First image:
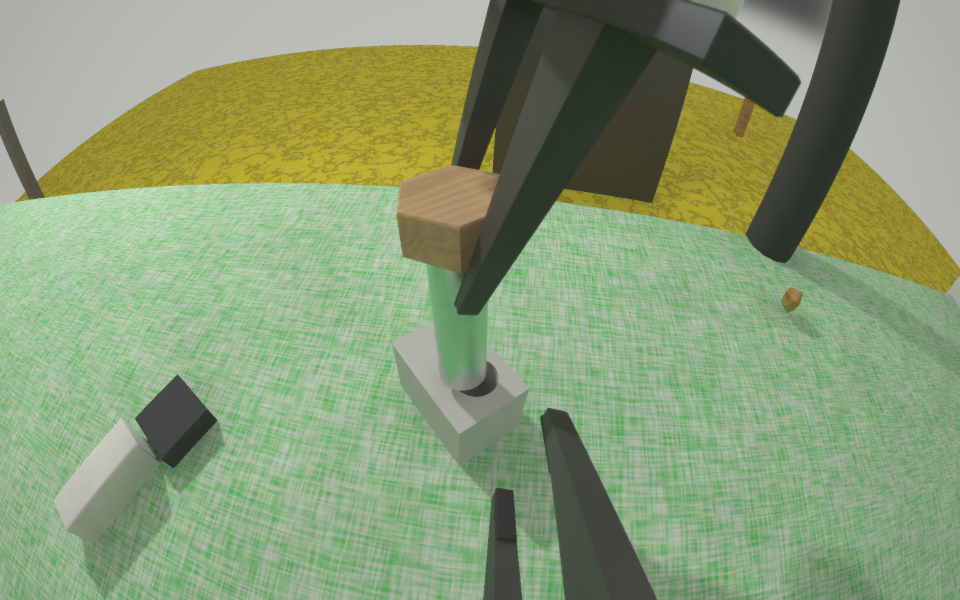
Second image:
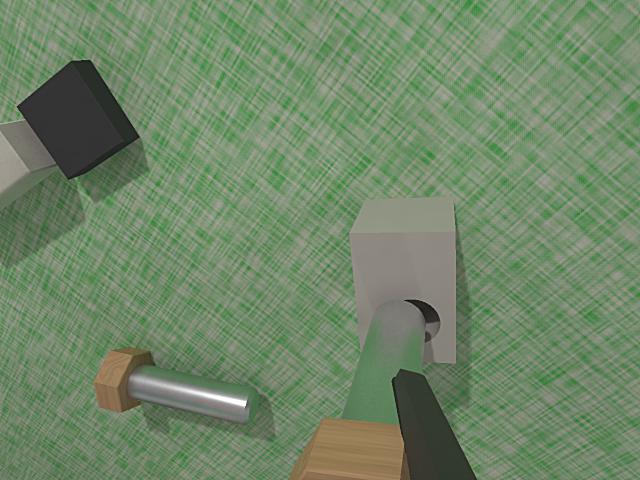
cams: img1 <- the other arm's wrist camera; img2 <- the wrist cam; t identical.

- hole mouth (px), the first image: [475, 376]
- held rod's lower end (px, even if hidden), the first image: [462, 373]
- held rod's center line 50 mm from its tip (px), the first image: [458, 282]
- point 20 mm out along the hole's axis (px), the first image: [477, 348]
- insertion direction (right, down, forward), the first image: [-0.04, 0.68, 0.73]
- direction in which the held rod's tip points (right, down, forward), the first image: [0.00, 0.71, 0.70]
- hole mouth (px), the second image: [413, 322]
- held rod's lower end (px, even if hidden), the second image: [398, 320]
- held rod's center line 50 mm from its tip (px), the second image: [379, 418]
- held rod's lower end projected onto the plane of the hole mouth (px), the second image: [399, 315]
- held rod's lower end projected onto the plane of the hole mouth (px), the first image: [462, 378]
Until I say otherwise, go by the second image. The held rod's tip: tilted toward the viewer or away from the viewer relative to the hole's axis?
away
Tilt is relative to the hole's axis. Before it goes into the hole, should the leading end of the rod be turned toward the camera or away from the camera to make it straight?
toward
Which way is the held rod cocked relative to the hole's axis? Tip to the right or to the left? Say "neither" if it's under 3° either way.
neither
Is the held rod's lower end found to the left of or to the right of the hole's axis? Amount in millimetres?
left, 5.1 mm
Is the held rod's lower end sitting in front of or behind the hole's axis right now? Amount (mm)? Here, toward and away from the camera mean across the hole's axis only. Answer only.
in front, 1.9 mm
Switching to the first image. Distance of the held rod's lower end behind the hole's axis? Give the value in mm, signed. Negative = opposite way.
-0.9
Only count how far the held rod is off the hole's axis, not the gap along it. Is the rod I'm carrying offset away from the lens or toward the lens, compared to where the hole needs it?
It's offset toward the lens.
